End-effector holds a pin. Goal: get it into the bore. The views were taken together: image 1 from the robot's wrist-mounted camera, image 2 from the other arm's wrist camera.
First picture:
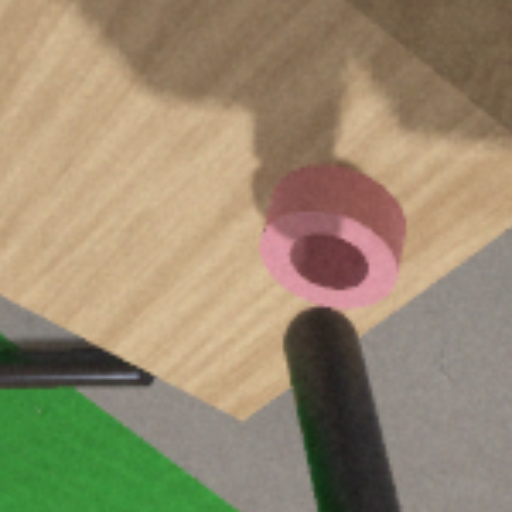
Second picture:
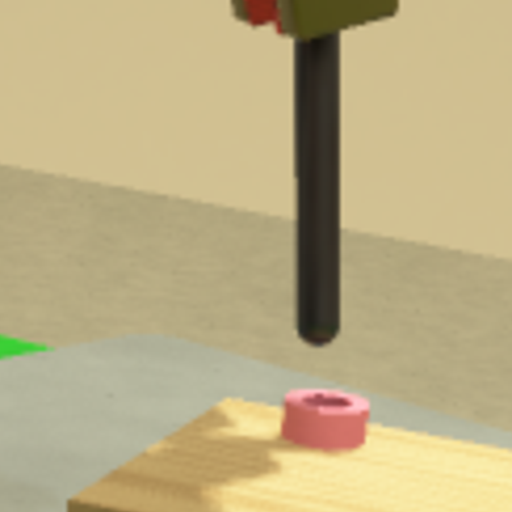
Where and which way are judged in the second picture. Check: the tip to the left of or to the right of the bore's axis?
left

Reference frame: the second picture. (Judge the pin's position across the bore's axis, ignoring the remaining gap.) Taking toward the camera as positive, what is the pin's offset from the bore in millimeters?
1 mm

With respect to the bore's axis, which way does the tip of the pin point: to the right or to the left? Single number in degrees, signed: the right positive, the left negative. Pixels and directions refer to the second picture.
+7

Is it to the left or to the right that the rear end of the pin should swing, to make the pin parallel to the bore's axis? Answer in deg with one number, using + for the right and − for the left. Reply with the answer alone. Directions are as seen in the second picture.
+7

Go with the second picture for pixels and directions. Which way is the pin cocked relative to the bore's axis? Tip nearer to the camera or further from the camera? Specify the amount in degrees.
nearer, 19°

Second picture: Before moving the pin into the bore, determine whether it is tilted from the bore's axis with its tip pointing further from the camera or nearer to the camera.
nearer
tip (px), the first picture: (315, 315)
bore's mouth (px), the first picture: (329, 262)
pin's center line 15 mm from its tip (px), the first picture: (340, 429)
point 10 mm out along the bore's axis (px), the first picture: (313, 331)
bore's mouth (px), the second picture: (327, 401)
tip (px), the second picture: (318, 346)
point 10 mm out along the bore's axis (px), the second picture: (333, 347)
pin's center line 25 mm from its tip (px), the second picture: (317, 204)
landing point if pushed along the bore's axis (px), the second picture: (312, 400)
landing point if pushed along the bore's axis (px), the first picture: (331, 245)

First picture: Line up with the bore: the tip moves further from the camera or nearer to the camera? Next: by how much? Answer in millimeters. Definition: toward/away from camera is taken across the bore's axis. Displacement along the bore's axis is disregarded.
further, 3 mm

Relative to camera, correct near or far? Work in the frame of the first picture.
Far
